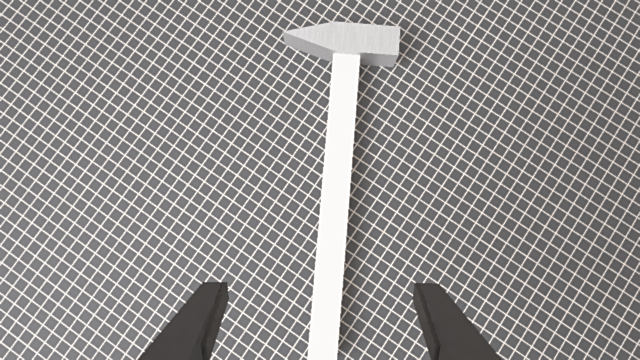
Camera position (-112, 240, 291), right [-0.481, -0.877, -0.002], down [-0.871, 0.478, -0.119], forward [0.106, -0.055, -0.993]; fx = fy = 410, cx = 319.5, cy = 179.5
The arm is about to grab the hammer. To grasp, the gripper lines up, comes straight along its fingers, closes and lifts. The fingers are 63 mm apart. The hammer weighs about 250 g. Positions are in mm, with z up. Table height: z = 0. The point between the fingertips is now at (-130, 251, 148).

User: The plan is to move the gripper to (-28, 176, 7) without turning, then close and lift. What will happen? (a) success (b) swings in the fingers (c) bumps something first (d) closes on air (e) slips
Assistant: a
